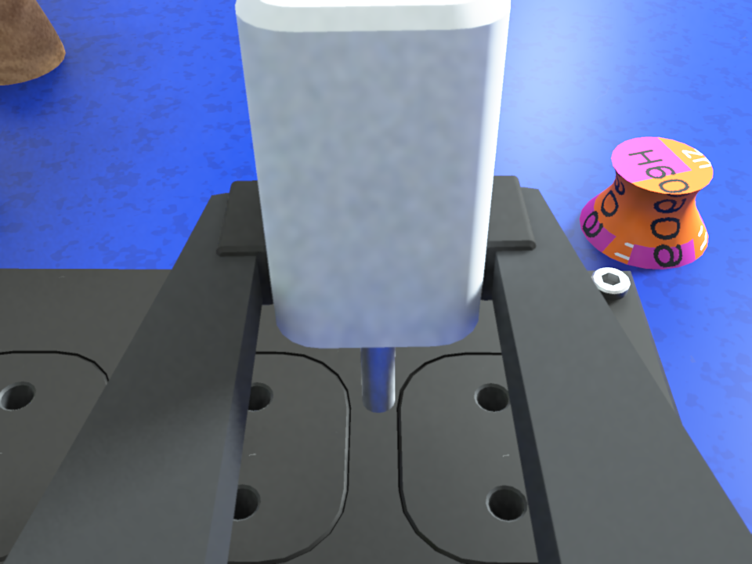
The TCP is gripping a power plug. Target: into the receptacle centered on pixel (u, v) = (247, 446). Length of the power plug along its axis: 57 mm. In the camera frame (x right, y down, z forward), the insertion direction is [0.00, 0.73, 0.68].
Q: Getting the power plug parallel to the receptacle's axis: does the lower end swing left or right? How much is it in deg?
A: left, 1 deg
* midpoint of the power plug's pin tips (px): (377, 351)
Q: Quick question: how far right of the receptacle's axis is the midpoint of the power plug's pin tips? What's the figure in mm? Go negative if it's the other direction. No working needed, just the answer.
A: +20
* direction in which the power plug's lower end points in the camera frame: [0.01, 0.75, 0.66]
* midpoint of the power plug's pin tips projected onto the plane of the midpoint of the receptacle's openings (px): (377, 411)
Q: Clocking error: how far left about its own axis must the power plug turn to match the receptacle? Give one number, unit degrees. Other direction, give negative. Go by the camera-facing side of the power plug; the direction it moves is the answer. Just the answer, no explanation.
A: +1
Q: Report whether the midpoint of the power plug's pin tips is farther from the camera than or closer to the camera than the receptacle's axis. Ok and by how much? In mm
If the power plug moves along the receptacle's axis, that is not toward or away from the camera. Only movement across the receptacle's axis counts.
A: farther, 4 mm
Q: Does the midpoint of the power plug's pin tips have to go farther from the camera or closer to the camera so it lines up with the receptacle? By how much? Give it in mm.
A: closer, 4 mm
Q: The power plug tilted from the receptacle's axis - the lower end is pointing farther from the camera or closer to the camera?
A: closer
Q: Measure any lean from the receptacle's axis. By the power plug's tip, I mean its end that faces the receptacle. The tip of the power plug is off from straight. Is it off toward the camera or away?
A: toward
